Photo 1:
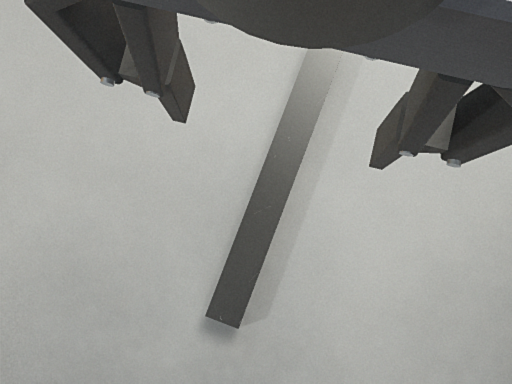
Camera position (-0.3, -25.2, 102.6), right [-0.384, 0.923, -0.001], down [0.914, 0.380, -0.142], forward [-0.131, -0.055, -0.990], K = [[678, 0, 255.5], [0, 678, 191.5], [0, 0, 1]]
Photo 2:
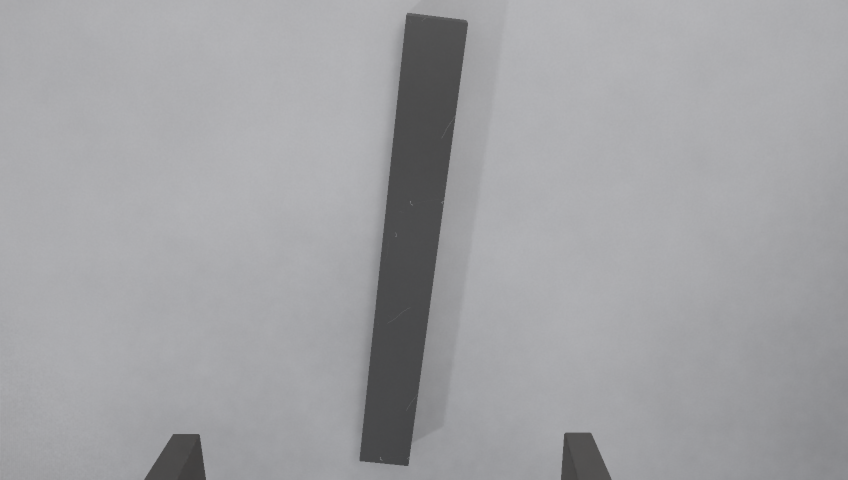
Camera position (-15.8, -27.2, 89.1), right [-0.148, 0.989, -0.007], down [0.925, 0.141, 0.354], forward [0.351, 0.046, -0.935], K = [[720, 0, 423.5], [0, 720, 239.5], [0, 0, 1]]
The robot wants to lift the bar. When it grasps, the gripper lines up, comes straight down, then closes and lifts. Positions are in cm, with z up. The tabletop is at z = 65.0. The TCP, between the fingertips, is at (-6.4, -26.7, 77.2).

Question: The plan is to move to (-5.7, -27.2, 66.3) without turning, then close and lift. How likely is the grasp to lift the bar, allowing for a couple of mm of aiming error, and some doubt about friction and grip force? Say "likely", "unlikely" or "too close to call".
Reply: too close to call

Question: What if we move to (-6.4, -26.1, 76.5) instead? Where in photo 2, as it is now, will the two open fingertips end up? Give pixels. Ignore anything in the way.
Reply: (242, 448) and (584, 447)

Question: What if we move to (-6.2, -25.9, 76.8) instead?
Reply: (246, 468) and (593, 467)

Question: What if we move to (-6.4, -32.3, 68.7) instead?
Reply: (102, 265) and (335, 263)

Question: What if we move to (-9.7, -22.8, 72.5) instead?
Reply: (421, 259) and (712, 258)

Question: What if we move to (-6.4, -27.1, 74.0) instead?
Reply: (223, 380) and (521, 379)

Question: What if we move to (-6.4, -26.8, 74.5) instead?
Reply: (229, 393) and (535, 391)
